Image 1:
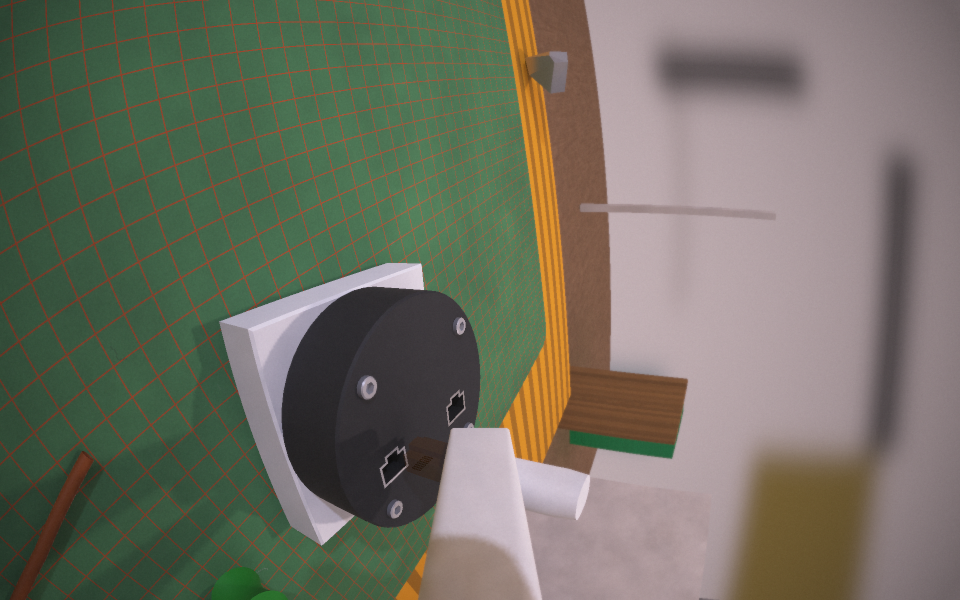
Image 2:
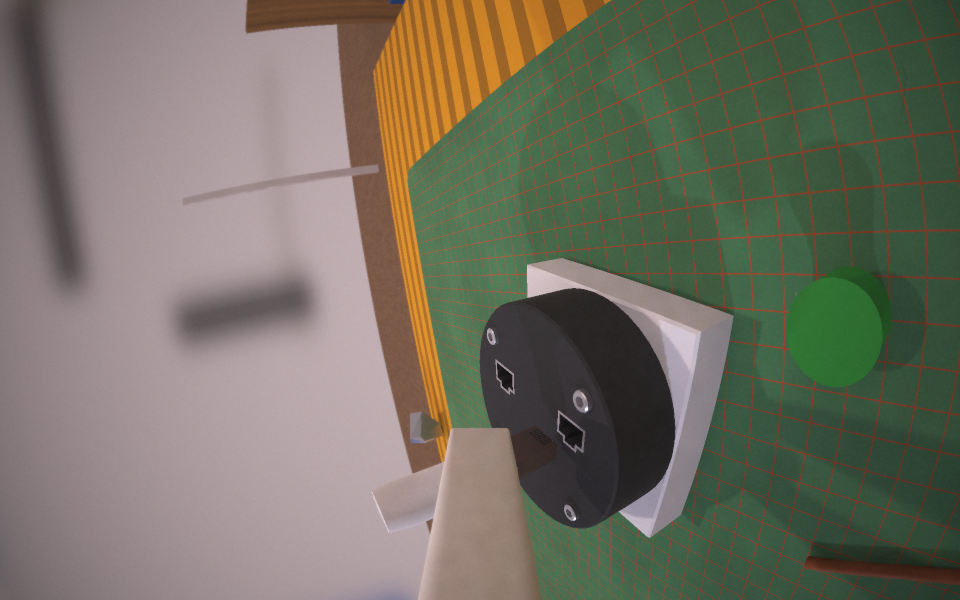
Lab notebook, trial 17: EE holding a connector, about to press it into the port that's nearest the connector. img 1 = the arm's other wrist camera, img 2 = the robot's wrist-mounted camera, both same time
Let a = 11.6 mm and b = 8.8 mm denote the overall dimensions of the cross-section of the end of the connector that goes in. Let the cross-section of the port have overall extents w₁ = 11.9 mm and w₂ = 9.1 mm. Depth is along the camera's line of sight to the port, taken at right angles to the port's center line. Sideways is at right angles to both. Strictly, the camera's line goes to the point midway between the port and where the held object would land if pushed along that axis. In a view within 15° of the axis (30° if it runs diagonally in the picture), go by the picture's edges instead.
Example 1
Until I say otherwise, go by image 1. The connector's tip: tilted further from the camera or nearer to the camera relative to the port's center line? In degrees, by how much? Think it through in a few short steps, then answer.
Tip at x=415, y=453
50 mm back along its center line: x=563, y=493
If it were straight, that would be at x=565, y=493
The difference has a component of 1.4 px nearer to the camera
At about 0.63 px/mm, that's 1.4 / 0.63 = 2.2 mm
Its rear end leans asin(2.2 / 50) = 3° that way, so its tip points further from the camera
Answer: 3° further
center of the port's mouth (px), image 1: x=394, y=466
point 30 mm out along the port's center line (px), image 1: x=475, y=493
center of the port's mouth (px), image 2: x=570, y=431
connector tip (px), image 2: x=546, y=442
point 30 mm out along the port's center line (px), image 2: x=484, y=466
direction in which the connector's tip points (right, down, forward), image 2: [0.87, -0.24, 0.42]
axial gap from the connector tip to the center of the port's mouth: 6.0 mm
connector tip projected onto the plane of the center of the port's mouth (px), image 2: x=561, y=435
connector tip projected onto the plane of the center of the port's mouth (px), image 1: x=400, y=448
